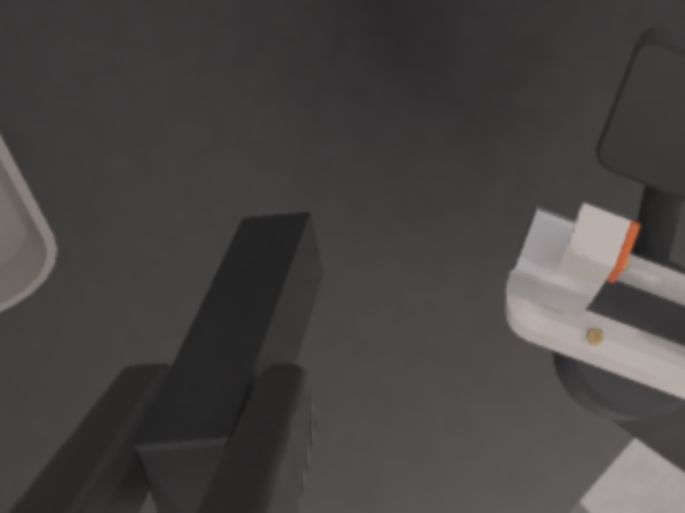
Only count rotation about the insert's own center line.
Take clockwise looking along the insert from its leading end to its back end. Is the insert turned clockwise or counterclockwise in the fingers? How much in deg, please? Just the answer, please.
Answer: 4° clockwise

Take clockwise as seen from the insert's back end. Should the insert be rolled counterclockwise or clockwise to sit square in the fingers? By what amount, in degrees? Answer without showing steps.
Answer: 4° clockwise
